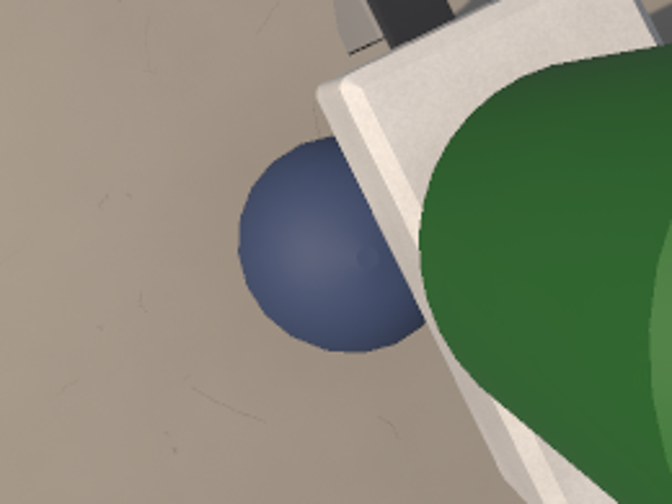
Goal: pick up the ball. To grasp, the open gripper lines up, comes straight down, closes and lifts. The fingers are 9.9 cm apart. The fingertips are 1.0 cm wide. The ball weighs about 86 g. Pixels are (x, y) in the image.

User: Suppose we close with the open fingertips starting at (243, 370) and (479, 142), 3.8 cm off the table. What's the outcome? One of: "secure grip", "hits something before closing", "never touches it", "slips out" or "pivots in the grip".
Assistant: secure grip
